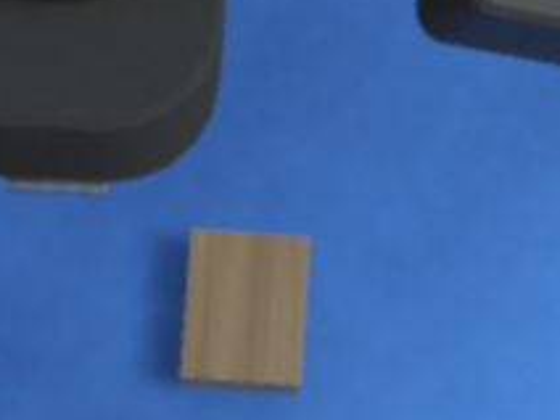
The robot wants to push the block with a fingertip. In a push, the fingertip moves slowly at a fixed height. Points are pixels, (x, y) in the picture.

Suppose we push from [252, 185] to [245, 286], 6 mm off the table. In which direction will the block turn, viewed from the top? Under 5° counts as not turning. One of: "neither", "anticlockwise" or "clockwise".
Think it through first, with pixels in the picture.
In the picture, it goes mostly down.
The center of mass is at [244, 312].
The push's line passes through the center of mass.
Pushing down, through the center of mass, slides it with almost no turn.
Answer: neither
